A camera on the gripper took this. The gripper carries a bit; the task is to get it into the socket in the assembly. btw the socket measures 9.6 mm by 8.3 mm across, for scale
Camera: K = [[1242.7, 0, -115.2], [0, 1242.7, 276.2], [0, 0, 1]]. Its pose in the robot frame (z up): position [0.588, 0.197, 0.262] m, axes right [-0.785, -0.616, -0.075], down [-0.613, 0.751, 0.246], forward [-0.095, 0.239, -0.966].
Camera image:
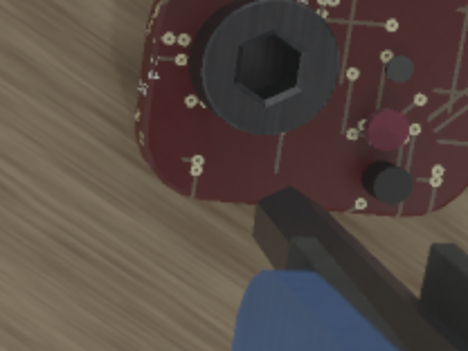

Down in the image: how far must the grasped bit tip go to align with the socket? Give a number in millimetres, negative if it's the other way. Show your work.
Tip at [285, 220], socket at [271, 67]
Gap along the axis ≈ 28.1 mm
Pushed straight in, it lands at [240, 181]
Its miss has a component of 114.5 px down in the image
Scale that way ≈ 6.82 px/mm
Offset = 114.5 / 6.82 = 16.8 mm
So: -16.8
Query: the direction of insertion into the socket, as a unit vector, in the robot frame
[0.00, 0.00, -1.00]
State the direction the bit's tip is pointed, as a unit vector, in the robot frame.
[-0.06, -0.04, -1.00]
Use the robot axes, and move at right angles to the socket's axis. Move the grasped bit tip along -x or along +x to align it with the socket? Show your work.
Move right ≈ 3.1 mm, along [-0.79, -0.62, 0.00]
Move down in the image ≈ -16.8 mm, along [-0.62, 0.79, 0.00]
x: 3.1 × -0.79 + -16.8 × -0.62 = 8.0 mm
So: +x
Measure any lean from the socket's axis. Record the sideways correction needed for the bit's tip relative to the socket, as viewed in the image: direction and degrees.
Left, 4°
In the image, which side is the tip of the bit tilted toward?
Right
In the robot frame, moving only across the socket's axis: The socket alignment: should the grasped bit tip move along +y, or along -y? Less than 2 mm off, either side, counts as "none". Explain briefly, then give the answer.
Move right ≈ 3.1 mm, along [-0.79, -0.62, 0.00]
Move down in the image ≈ -16.8 mm, along [-0.62, 0.79, 0.00]
y: 3.1 × -0.62 + -16.8 × 0.79 = -15.2 mm
So: -y
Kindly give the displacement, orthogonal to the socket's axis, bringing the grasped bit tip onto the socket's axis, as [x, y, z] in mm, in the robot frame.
[7.9, -15.1, 0.0]
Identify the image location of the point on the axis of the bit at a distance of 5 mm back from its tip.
[292, 227]
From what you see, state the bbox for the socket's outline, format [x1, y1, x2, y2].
[240, 36, 302, 99]
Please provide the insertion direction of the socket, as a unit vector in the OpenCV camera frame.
[0.07, -0.25, 0.97]
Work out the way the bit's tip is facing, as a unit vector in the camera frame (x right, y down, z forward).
[0.15, -0.24, 0.96]
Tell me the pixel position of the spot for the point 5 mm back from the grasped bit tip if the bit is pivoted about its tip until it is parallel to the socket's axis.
[295, 228]
